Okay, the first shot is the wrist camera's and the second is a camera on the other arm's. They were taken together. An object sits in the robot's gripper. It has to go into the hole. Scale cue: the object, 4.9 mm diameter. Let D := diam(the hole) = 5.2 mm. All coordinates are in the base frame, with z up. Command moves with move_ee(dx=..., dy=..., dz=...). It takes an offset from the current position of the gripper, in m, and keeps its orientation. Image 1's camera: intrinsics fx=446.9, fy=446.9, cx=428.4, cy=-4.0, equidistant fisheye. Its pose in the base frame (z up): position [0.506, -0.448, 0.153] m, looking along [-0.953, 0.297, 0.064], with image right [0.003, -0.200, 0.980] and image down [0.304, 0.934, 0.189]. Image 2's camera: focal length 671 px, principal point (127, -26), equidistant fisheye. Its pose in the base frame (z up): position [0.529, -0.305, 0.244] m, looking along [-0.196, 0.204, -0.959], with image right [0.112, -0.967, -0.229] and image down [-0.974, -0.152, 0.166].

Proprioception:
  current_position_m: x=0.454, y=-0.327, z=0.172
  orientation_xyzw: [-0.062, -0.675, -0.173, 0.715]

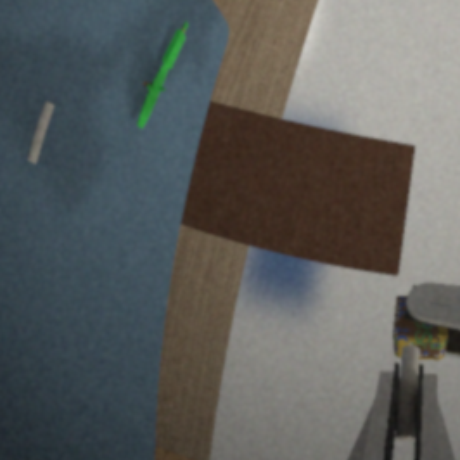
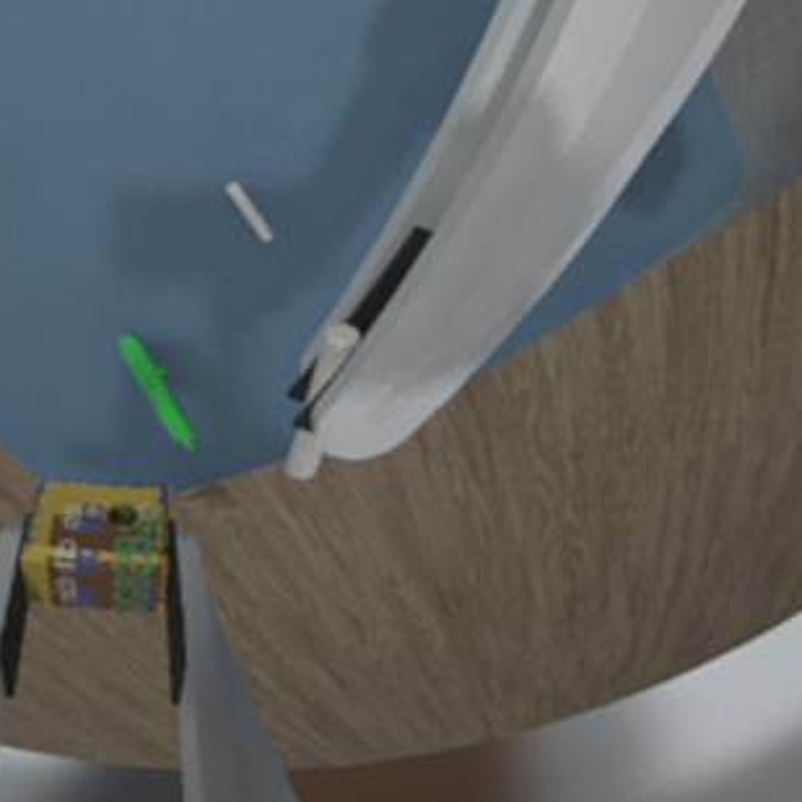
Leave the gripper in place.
move_ee(dx=0.000, dy=0.000, dz=0.000)
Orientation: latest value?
[-0.062, -0.675, -0.173, 0.715]
